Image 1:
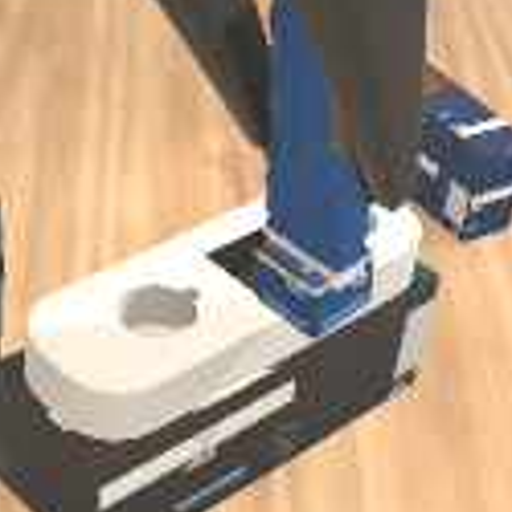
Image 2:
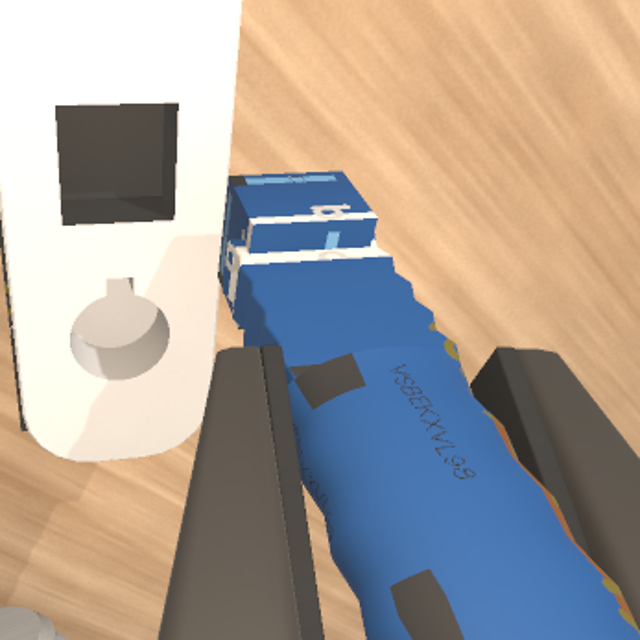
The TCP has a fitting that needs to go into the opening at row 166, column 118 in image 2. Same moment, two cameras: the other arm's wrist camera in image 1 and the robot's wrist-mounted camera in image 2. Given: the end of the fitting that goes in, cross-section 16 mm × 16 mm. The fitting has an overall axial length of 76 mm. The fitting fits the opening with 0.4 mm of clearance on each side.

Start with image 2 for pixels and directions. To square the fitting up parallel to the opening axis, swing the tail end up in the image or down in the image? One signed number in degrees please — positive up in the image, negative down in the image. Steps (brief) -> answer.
Tip at (275, 223)
50 mm back along its center line: (426, 497)
If it were straight, that would be at (453, 443)
The difference has a component of 59.1 px down in the image
At about 8.8 px/mm, that's 59.1 / 8.8 = 6.7 mm
Its tail end leans asin(6.7 / 50) = 8° that way, so its tip points up in the image
So: +8
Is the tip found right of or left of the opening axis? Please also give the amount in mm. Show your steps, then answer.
Tip at (275, 223), opening at (118, 166)
Gap along the axis ≈ 6.6 mm
Pushed straight in, it lands at (262, 206)
Its miss has a component of 145.3 px right
Scale that way ≈ 6.73 px/mm
Offset = 145.3 / 6.73 = 21.6 mm
So: Right, 21.6 mm
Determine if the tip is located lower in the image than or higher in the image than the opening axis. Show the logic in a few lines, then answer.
Tip at (275, 223), opening at (118, 166)
Gap along the axis ≈ 6.6 mm
Pushed straight in, it lands at (262, 206)
Its miss has a component of 49.0 px down in the image
Scale that way ≈ 6.75 px/mm
Offset = 49.0 / 6.75 = 7.3 mm
So: Lower
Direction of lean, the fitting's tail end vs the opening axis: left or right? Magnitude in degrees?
Left, 1 degree
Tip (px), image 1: (313, 301)
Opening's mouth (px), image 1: (258, 260)
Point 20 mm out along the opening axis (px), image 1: (269, 182)
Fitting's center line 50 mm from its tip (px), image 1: (320, 93)
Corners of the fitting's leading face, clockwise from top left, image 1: (258, 300), (312, 264), (367, 302), (313, 340)
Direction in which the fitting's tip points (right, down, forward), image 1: [0.07, 0.73, 0.68]
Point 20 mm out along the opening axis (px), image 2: (140, 220)
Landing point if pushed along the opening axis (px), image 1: (308, 327)
